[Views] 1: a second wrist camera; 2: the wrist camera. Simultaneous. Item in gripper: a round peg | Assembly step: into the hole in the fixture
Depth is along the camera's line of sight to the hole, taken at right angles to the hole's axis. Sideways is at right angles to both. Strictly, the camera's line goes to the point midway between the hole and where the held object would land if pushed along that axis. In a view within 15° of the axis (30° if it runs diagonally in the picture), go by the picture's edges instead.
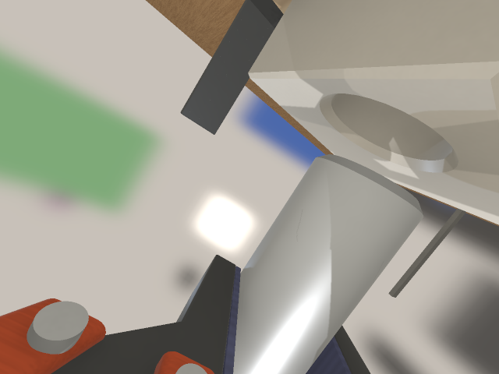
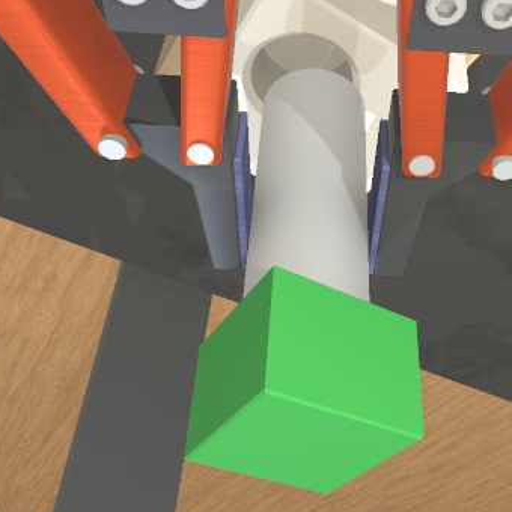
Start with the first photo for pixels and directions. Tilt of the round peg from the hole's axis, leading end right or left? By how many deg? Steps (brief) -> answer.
Leading end at [368, 178]
50 mm back along its center line: [256, 339]
If it were straight, that would be at [251, 337]
The difference has a component of 5.4 px right
At about 4.18 px/mm, that's 5.4 / 4.18 = 1.3 mm
Its tail end leans asin(1.3 / 50) = 1° that way, so its leading end points left
=> left, 1°
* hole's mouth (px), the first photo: [377, 135]
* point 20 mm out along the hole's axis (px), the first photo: [326, 206]
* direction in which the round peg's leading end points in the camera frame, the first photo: [0.52, -0.84, -0.13]
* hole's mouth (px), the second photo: [301, 84]
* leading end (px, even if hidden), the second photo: [314, 106]
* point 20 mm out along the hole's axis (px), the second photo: [296, 136]
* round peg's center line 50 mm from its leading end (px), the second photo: [308, 259]
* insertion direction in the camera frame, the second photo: [0.02, -0.81, 0.59]
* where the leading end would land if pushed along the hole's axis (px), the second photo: [316, 83]
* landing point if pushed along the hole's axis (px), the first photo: [393, 144]
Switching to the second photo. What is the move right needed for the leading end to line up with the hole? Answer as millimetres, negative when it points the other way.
-3.8
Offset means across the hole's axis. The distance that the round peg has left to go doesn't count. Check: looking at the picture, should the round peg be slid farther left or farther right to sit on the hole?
Farther left
